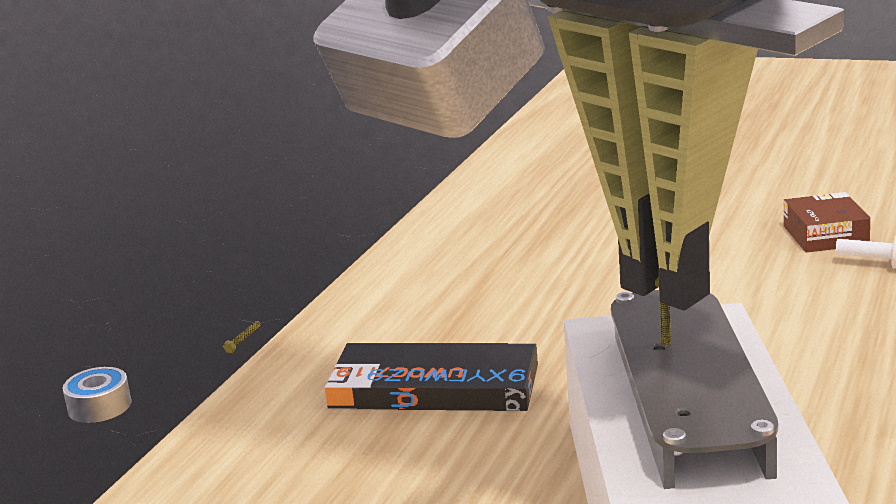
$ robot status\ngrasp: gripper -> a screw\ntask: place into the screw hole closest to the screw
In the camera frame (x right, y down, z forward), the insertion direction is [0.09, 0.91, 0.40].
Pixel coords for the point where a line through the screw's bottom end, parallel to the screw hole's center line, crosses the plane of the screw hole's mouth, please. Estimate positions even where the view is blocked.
x=666, y=345

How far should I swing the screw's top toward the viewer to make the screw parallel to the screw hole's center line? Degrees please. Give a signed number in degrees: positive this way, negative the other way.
-3

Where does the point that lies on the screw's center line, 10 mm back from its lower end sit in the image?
x=665, y=315

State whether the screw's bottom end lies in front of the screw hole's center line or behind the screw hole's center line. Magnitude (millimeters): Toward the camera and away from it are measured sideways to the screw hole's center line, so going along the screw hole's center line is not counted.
Behind, 1 mm

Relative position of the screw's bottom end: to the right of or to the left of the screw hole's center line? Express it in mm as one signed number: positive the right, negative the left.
2

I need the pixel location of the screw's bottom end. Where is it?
x=666, y=343

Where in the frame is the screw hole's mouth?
x=659, y=346

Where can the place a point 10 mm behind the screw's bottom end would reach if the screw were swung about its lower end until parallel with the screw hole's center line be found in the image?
x=665, y=314

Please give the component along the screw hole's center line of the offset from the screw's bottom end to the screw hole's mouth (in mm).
1 mm

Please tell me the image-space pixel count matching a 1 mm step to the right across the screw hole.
3.3
